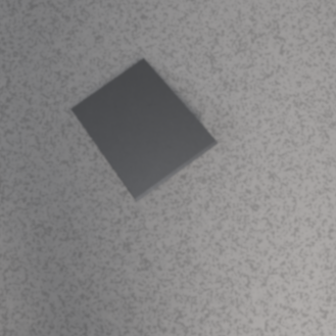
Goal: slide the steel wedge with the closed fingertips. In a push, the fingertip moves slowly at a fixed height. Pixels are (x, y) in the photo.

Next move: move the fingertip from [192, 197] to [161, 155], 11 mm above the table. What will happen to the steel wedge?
It slides along with almost no turn.
